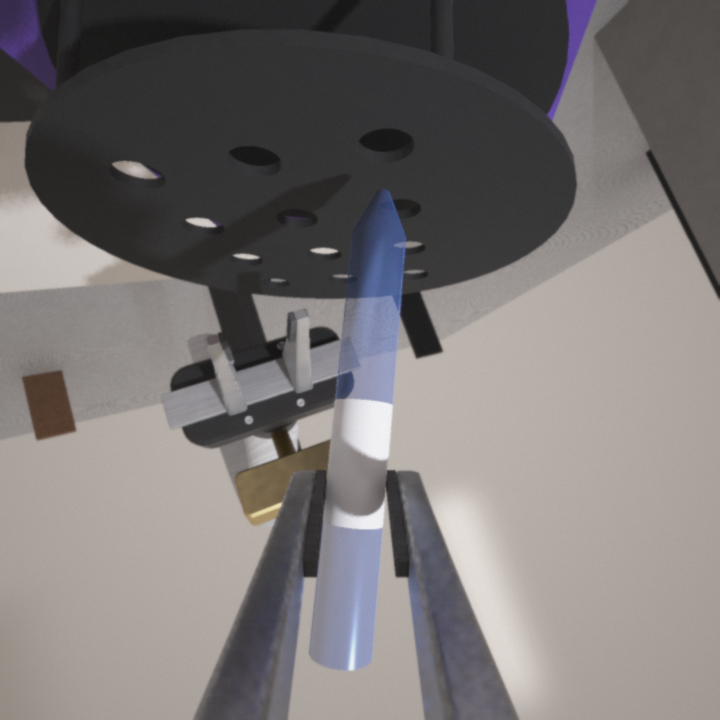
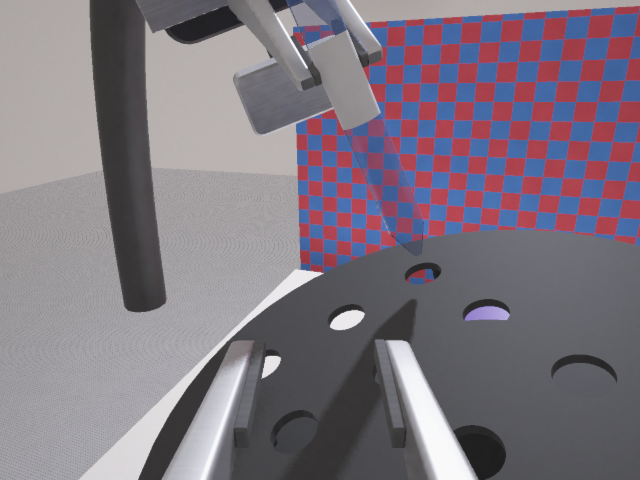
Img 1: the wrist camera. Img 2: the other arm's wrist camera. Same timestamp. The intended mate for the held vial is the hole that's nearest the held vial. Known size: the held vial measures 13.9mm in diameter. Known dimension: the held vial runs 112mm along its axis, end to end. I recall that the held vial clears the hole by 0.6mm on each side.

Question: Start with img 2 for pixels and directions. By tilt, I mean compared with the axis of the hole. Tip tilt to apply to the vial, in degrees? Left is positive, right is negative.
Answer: +6°
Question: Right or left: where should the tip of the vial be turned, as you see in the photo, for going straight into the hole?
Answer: left
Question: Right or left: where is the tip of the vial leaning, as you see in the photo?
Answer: right
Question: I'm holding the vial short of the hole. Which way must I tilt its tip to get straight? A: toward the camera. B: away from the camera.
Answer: B
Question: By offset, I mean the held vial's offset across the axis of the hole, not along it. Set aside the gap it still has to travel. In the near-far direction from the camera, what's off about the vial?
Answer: It's too near the camera.
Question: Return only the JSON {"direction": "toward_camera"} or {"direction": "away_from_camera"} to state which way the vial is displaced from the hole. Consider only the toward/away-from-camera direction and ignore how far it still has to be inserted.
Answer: {"direction": "toward_camera"}
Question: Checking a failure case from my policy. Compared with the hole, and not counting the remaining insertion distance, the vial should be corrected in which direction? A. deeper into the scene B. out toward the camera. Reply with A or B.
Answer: A
